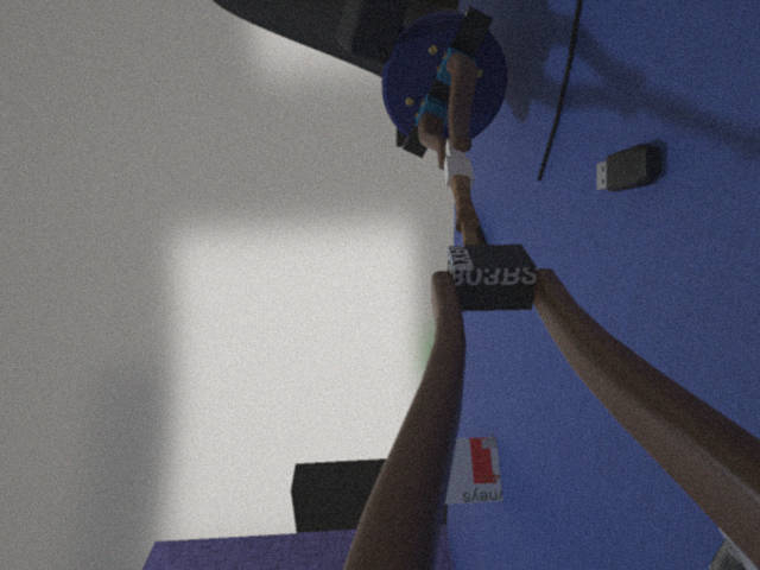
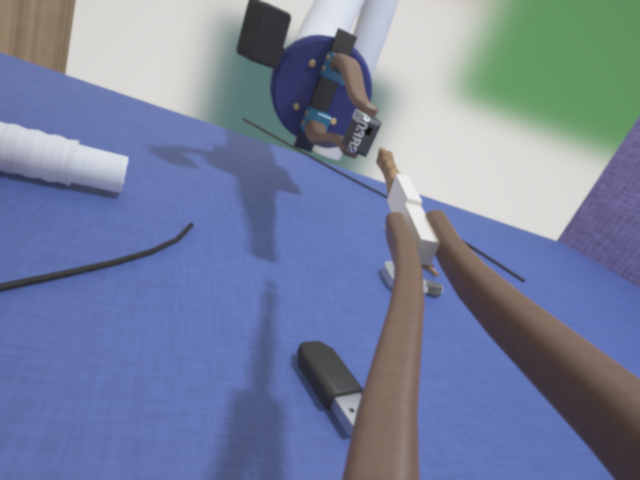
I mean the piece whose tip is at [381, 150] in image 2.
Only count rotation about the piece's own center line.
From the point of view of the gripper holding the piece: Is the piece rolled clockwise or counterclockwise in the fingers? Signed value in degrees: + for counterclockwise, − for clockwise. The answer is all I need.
-17
